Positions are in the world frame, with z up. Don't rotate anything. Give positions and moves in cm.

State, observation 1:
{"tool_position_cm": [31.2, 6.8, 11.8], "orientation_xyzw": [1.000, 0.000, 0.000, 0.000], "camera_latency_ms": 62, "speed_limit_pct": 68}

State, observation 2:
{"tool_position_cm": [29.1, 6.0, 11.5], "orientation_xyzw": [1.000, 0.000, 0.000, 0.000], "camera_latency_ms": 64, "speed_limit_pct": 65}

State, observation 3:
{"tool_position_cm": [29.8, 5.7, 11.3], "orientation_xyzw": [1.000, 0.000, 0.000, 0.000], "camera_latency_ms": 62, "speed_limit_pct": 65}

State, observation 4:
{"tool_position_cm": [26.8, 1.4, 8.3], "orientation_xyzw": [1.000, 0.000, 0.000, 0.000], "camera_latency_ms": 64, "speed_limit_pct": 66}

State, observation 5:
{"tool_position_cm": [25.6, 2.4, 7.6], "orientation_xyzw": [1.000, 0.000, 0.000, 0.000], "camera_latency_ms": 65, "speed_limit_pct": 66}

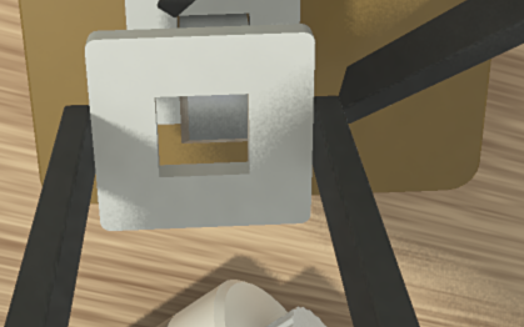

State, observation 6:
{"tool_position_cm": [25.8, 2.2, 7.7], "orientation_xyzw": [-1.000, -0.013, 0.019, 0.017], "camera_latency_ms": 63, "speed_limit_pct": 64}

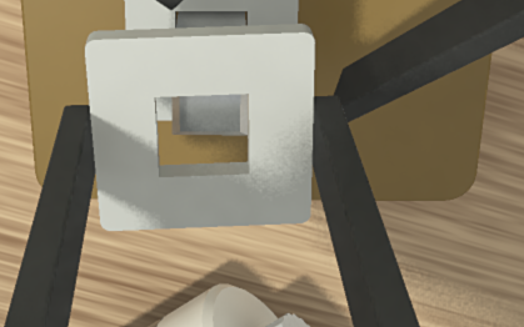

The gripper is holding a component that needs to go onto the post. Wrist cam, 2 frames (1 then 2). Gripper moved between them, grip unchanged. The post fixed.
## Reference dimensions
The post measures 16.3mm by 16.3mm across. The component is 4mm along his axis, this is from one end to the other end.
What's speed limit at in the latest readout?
64%

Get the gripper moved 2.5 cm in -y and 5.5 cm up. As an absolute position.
[25.8, -0.3, 13.2]

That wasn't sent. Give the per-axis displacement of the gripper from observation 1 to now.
[-5.4, -4.6, -4.1]
